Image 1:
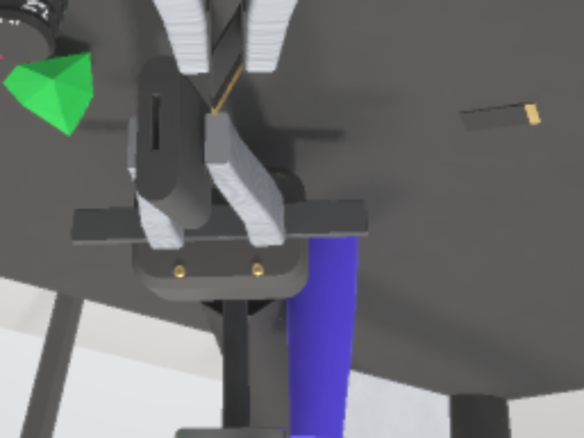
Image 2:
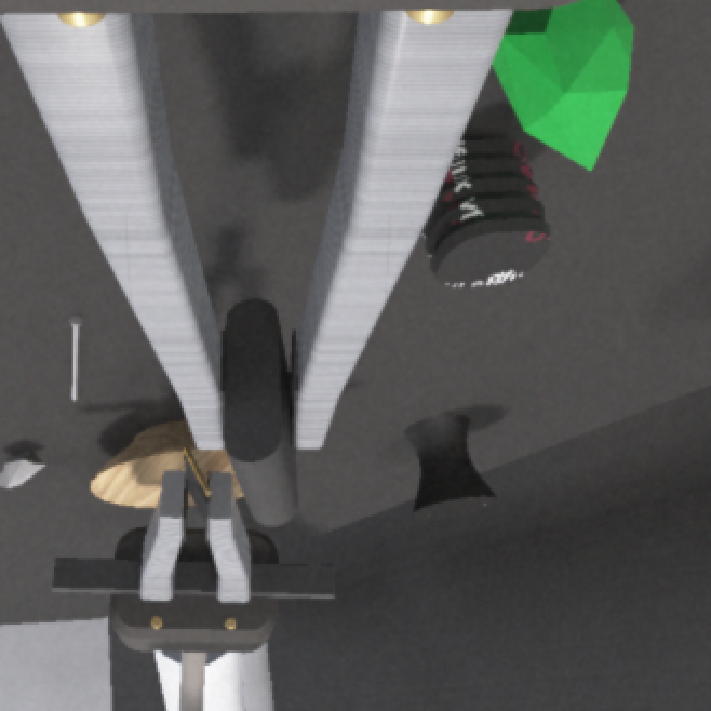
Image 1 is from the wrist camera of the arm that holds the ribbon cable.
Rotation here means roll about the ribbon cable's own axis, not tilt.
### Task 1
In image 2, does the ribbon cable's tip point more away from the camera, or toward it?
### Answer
Toward
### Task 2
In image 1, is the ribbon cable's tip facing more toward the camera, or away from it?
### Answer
Away
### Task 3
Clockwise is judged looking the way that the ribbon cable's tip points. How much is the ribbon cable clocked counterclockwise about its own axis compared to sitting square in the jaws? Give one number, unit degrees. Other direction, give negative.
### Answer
-28
